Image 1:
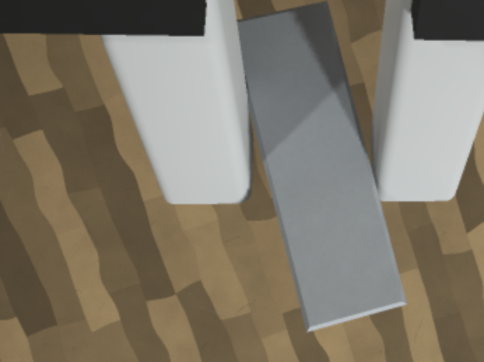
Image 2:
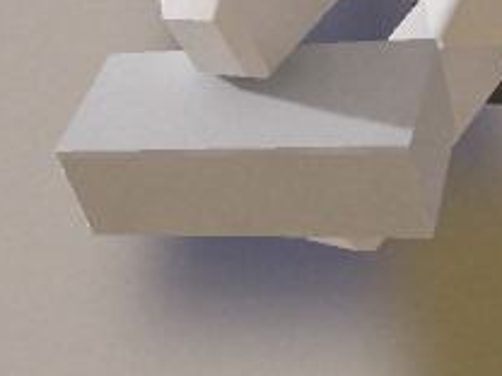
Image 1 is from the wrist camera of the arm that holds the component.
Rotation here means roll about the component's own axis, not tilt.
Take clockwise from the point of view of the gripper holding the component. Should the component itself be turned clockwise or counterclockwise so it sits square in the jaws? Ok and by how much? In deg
clockwise, 14°
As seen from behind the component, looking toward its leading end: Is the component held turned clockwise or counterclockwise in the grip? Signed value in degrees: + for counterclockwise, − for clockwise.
+14
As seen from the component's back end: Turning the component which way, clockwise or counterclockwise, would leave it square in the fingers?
clockwise
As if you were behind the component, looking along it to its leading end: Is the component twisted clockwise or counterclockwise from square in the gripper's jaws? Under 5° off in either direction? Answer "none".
counterclockwise
